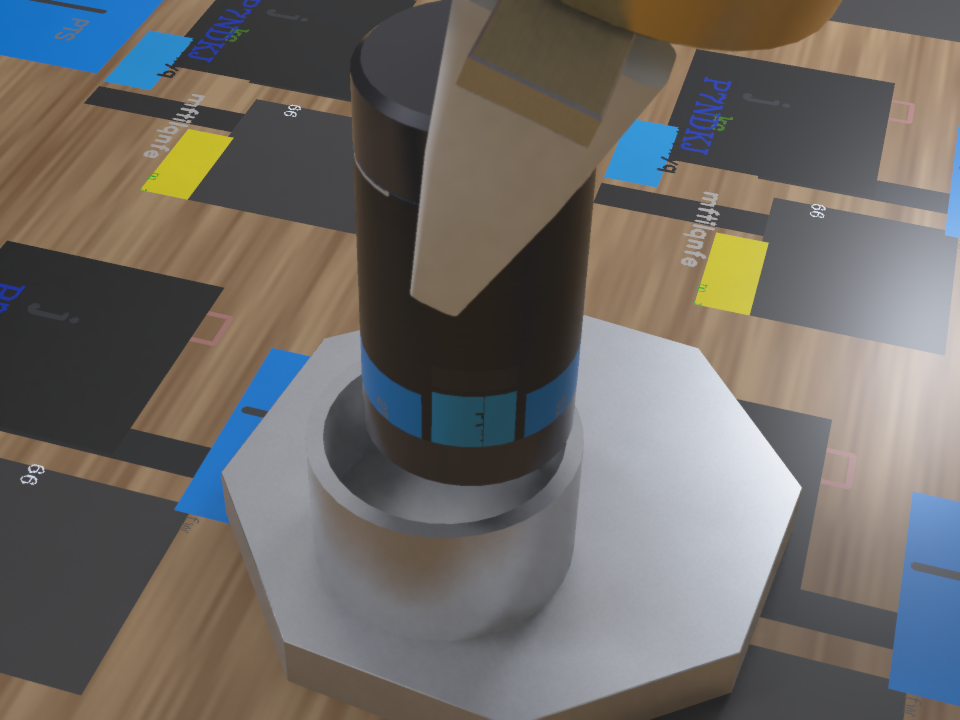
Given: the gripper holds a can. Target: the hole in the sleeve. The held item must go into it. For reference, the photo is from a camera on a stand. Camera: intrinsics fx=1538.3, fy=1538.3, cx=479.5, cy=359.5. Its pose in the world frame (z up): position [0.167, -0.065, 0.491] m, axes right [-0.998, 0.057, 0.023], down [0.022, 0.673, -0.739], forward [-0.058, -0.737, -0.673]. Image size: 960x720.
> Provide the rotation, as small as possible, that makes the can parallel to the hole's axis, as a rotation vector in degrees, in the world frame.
[0, 0, 0]

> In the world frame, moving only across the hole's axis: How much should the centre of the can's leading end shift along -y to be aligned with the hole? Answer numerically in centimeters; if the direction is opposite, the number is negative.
0.6

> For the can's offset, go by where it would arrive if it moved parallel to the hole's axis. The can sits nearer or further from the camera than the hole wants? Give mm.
Nearer, 6 mm.

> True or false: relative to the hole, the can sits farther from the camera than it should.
False

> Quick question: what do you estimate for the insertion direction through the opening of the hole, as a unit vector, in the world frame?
[0.00, 0.00, -1.00]
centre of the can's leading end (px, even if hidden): [468, 415]
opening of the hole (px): [444, 432]
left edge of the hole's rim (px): [323, 430]
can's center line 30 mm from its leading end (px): [471, 315]
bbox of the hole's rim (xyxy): [323, 351, 565, 523]
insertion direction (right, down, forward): [-0.02, 0.74, 0.67]
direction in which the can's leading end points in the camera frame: [-0.02, 0.74, 0.67]
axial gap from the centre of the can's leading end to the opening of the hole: 1.2 cm
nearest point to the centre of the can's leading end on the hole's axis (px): [445, 396]
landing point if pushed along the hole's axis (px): [467, 451]
